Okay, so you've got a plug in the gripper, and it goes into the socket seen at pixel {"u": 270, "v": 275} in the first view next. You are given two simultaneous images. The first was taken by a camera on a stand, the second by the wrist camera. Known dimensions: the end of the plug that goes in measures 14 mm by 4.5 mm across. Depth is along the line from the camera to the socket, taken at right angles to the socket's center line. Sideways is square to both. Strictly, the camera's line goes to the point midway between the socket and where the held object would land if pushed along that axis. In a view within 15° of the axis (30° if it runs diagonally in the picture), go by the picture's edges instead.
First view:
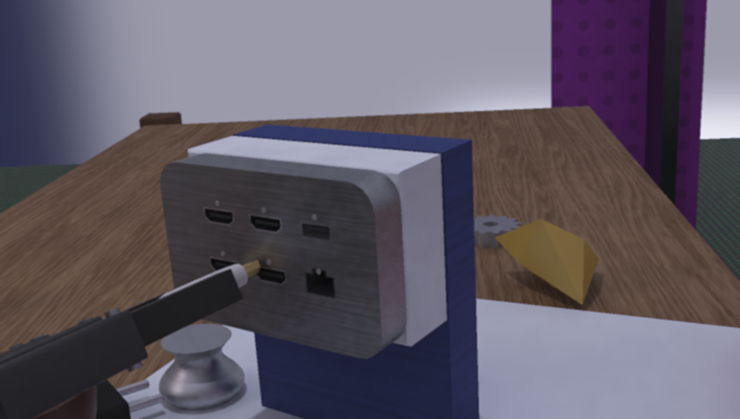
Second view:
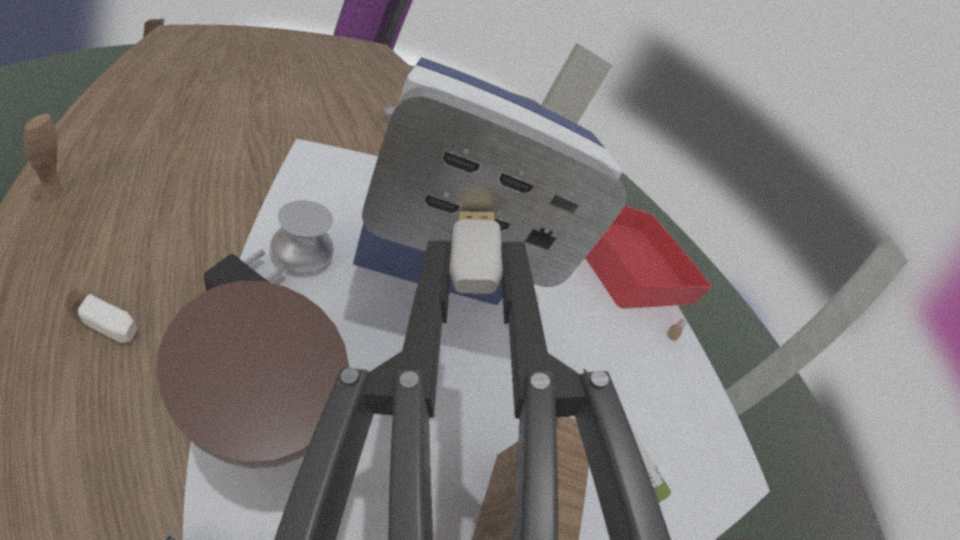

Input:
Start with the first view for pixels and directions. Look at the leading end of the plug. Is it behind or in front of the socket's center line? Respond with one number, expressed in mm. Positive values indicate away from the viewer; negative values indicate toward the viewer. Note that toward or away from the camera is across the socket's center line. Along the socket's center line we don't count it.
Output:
6.9
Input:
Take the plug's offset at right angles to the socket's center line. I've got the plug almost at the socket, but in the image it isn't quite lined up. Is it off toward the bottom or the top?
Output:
top
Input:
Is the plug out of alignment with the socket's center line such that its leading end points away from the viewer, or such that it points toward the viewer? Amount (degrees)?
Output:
Toward, 2.1 degrees
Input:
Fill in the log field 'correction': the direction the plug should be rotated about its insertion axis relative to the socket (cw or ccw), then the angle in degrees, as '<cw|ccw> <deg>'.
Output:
cw 23.0
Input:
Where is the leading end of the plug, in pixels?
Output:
[248, 269]
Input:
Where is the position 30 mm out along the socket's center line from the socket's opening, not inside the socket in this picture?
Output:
[216, 302]
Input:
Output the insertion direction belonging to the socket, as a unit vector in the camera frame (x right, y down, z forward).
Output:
[0.56, -0.27, 0.78]
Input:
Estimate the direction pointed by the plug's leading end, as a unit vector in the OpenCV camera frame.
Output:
[0.59, -0.27, 0.76]
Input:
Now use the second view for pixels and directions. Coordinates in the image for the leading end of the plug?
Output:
[476, 216]
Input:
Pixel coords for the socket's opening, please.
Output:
[493, 222]
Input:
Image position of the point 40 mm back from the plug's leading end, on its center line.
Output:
[475, 283]
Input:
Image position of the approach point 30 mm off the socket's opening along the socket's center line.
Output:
[499, 269]
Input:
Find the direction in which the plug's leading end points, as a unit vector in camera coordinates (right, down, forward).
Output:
[0.00, -0.66, 0.75]
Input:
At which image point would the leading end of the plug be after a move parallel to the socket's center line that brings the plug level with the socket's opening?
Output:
[476, 212]
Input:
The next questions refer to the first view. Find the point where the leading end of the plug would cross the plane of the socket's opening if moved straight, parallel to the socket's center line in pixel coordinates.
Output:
[252, 267]
